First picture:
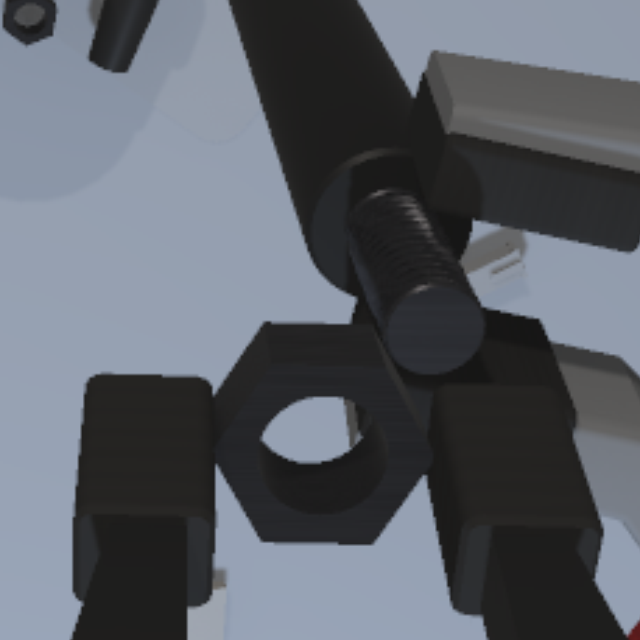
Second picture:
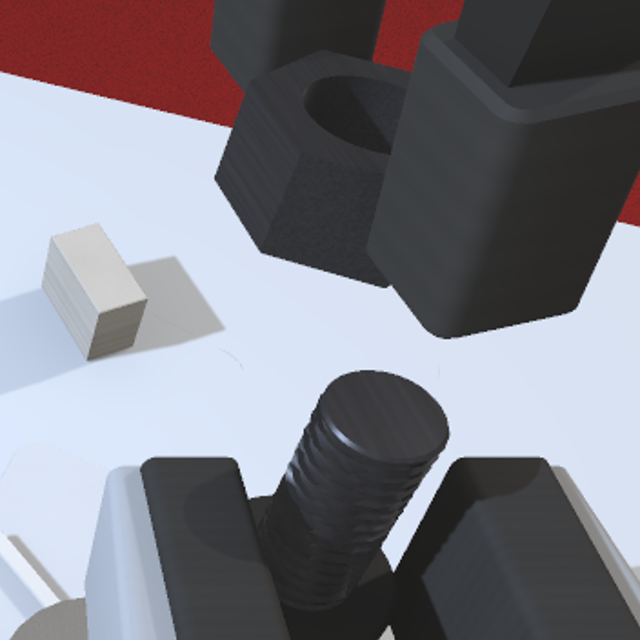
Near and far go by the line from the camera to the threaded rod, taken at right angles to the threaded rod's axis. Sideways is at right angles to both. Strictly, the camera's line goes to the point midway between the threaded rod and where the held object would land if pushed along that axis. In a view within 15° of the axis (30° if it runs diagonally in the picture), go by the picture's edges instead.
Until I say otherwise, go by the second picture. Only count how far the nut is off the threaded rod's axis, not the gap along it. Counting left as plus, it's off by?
10.0 mm
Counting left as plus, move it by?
-10.0 mm
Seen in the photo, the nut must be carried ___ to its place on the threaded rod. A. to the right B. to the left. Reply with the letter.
A
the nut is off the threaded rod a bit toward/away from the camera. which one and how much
away, 8.2 mm
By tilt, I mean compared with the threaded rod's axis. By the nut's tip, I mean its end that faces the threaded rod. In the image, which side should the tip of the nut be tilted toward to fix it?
Right
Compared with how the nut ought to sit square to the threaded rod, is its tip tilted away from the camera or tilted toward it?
Toward it
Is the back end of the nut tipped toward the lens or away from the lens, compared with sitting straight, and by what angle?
Away from the lens, 5°
